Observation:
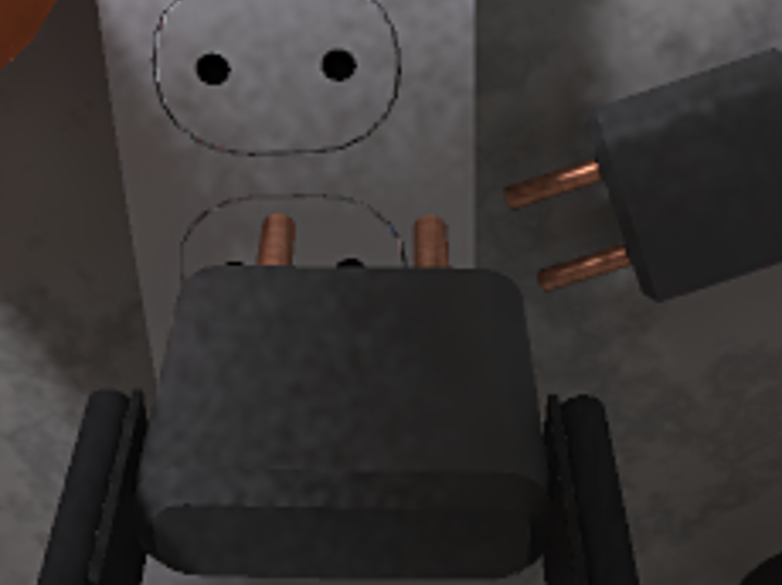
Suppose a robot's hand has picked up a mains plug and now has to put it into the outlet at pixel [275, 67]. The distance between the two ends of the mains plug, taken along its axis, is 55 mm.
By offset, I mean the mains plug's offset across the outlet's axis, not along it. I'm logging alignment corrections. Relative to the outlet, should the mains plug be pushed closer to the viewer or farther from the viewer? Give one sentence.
It should be pushed closer to the viewer.

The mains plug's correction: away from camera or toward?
Toward the camera.

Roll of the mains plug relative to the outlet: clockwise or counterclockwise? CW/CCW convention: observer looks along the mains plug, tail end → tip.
Clockwise

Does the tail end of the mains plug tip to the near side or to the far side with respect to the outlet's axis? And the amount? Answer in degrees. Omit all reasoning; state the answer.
0.0°
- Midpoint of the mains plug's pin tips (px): [354, 226]
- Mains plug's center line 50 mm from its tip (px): [342, 507]
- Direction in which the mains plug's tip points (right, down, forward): [-0.01, -0.50, 0.87]
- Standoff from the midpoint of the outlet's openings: 37.3 mm
